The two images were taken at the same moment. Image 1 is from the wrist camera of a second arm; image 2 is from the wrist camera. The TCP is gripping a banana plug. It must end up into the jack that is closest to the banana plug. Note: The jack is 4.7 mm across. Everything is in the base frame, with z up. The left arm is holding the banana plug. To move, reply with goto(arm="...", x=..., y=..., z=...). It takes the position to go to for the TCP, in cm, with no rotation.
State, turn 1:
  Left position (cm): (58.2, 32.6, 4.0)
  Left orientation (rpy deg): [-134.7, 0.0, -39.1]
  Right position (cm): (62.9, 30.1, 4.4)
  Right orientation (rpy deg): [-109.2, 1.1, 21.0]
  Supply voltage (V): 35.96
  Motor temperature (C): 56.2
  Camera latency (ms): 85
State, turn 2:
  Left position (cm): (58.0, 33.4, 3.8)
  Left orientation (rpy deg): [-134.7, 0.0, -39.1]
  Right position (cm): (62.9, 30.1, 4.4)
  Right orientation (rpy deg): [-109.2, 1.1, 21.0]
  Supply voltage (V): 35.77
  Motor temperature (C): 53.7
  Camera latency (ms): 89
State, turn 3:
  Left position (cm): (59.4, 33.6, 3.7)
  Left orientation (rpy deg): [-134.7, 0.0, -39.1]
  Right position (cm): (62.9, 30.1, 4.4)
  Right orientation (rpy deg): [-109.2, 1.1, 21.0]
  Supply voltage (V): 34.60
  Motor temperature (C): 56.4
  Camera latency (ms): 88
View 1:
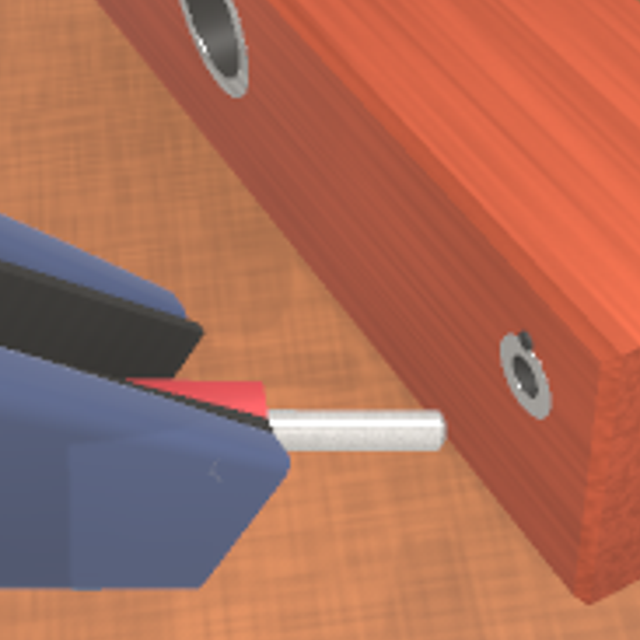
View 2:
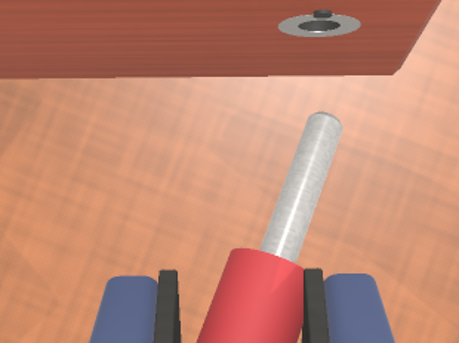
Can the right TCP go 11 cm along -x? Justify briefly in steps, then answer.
Now at (62.9, 30.1, 4.4)
Move by (-11.0, 0.0, 0.0)
x: 62.9 - 11.0 = 51.9
y: 30.1 + 0.0 = 30.1
z: 4.4 + 0.0 = 4.4
Answer: goto(arm="right", x=51.9, y=30.1, z=4.4)
